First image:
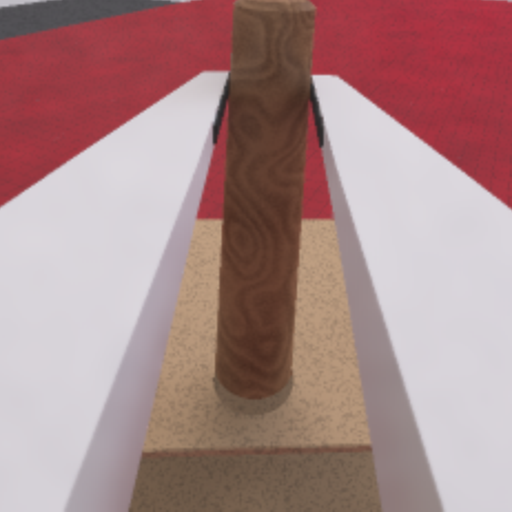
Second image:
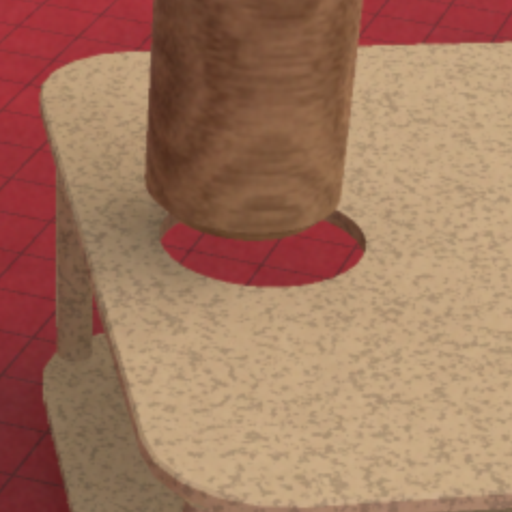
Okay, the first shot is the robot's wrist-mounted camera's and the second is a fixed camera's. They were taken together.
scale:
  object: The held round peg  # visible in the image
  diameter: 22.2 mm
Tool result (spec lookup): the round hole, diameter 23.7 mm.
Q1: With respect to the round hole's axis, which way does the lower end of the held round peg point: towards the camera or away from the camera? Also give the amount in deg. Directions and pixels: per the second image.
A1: Away, 1°

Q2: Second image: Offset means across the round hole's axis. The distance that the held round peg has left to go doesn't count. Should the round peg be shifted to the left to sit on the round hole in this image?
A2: No

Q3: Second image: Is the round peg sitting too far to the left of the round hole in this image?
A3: Yes

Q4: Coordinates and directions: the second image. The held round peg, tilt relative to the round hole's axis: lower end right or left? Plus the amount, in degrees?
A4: Left, 2°

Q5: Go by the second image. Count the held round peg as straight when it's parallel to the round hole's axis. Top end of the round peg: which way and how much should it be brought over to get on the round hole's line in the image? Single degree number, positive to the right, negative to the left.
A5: -2°
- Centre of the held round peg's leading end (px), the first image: (253, 371)
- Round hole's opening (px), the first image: (253, 377)
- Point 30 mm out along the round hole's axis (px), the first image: (256, 283)
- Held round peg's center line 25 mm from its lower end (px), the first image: (257, 290)
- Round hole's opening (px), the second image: (262, 237)
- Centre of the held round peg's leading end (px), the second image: (242, 201)
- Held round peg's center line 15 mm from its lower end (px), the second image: (252, 75)
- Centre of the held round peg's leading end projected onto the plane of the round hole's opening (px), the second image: (240, 237)
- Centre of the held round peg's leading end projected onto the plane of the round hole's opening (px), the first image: (252, 385)
